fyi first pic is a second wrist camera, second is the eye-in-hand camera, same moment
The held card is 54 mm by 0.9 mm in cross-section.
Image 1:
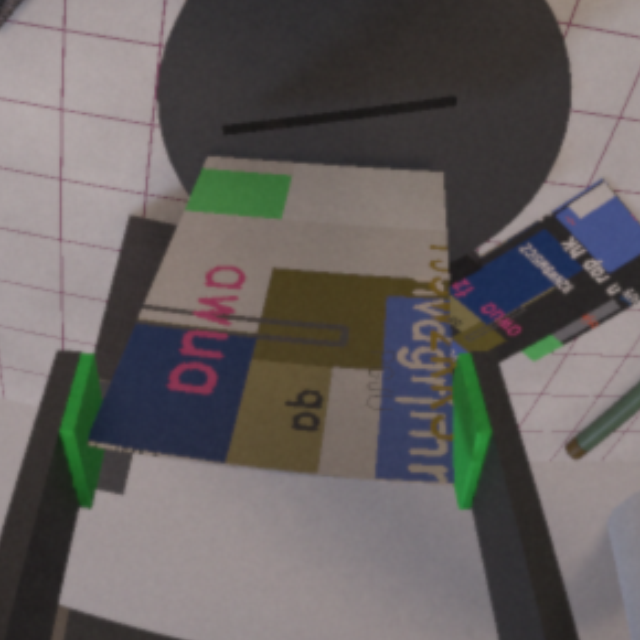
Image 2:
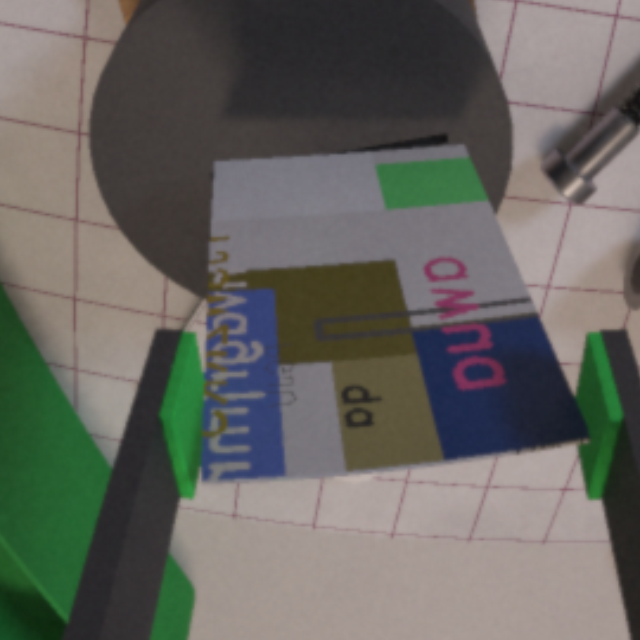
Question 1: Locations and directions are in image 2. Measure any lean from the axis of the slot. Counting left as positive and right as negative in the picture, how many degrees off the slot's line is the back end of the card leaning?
-5°
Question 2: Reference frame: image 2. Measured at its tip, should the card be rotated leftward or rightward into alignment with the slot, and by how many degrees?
Rightward, 5°
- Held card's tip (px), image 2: x=340, y=155
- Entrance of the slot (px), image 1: x=338, y=116
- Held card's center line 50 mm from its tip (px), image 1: x=296, y=311
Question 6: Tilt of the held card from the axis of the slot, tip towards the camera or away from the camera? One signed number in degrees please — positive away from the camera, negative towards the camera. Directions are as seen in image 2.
1
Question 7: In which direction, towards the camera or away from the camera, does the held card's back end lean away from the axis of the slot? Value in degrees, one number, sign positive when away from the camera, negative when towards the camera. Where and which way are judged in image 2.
-1
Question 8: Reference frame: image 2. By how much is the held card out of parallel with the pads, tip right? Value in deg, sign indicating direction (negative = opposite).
-8
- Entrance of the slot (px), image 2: x=327, y=159
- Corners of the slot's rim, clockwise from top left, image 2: x=209, y=172, x=447, y=132, x=448, y=143, x=212, y=182
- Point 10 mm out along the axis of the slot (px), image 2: x=327, y=182
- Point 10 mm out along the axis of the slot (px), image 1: x=339, y=136
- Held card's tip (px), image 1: x=324, y=166
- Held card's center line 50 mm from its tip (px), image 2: x=369, y=304
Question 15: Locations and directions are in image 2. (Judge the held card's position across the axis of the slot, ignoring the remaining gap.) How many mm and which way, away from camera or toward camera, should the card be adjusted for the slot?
7.5 mm away from the camera.
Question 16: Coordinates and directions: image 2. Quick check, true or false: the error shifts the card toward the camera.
True
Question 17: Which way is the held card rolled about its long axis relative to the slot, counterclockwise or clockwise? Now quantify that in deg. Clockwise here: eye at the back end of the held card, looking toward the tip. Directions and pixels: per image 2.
Clockwise, 10 deg
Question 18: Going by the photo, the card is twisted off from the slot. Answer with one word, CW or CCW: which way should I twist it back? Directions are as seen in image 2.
CCW
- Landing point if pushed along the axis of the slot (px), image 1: x=324, y=143
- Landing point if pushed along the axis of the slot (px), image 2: x=340, y=130
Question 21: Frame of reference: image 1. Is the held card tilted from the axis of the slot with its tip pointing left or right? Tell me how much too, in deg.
Right, 5 deg
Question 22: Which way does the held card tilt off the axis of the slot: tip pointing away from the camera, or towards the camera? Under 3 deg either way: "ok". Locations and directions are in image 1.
ok
